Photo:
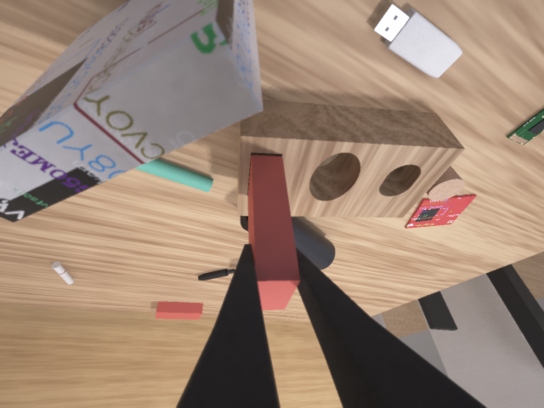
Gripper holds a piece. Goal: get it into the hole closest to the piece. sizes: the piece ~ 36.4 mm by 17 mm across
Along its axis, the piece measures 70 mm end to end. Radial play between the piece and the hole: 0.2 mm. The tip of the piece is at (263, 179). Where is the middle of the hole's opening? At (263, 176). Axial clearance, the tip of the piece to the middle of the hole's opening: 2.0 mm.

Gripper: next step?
It's lined up and straight, so guide it straight in.
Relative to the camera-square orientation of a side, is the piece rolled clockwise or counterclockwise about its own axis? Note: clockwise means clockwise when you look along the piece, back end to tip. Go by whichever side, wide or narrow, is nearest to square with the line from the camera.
clockwise
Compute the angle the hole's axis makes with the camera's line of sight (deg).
46
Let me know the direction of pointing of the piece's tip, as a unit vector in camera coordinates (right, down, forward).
[-0.07, -0.78, 0.62]
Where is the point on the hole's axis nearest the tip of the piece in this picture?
(263, 179)
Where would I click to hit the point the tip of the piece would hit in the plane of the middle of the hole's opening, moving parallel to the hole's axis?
(263, 176)
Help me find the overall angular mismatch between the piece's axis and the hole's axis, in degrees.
0
